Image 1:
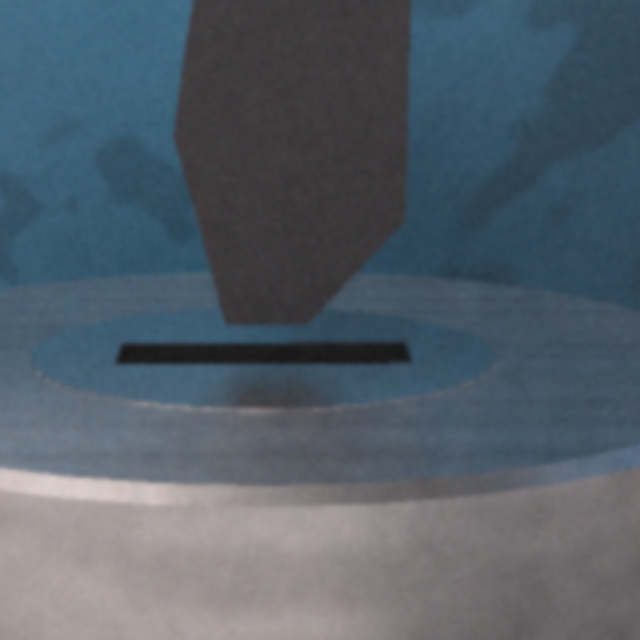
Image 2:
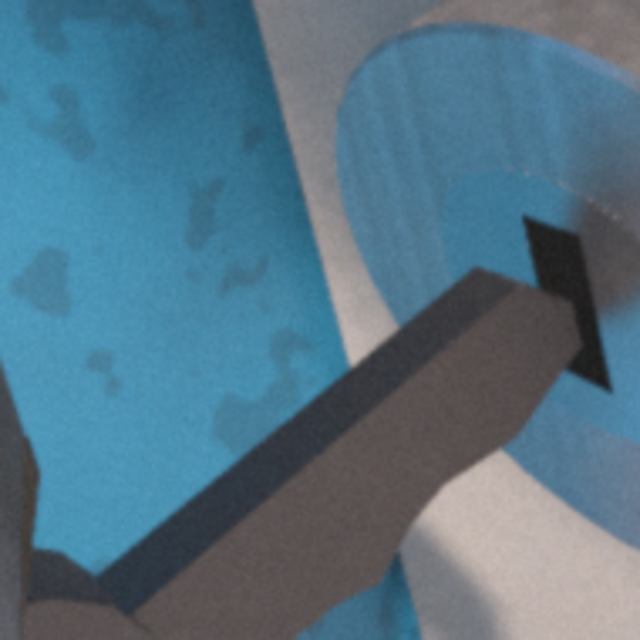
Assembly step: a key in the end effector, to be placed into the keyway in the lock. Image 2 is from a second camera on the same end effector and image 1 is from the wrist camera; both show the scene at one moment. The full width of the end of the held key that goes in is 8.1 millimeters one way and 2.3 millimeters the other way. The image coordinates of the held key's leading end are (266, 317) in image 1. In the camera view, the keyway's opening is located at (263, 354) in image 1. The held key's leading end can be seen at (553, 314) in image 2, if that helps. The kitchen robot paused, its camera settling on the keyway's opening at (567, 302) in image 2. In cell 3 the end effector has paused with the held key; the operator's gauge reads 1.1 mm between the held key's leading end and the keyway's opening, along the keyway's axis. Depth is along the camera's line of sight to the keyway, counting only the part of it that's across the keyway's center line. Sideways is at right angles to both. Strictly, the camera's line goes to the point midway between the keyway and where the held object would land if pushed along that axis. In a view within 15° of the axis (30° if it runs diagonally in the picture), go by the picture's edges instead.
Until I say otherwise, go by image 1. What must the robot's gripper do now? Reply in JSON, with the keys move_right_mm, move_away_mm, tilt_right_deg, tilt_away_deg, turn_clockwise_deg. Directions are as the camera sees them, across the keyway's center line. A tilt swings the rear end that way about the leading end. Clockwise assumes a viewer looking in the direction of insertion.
{"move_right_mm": -0.1, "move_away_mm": 0.0, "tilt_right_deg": 0, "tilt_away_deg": 0, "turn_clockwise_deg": 0}
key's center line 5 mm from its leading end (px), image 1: (265, 144)
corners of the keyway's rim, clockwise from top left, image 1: (121, 344), (406, 343), (413, 365), (114, 366)
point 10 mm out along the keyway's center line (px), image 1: (263, 2)
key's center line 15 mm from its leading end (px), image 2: (338, 505)
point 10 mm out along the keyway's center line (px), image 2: (432, 421)
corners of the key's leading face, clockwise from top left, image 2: (527, 283), (571, 302), (581, 346), (536, 325)
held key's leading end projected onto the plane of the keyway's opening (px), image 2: (568, 301)
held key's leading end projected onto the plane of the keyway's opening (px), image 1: (266, 354)
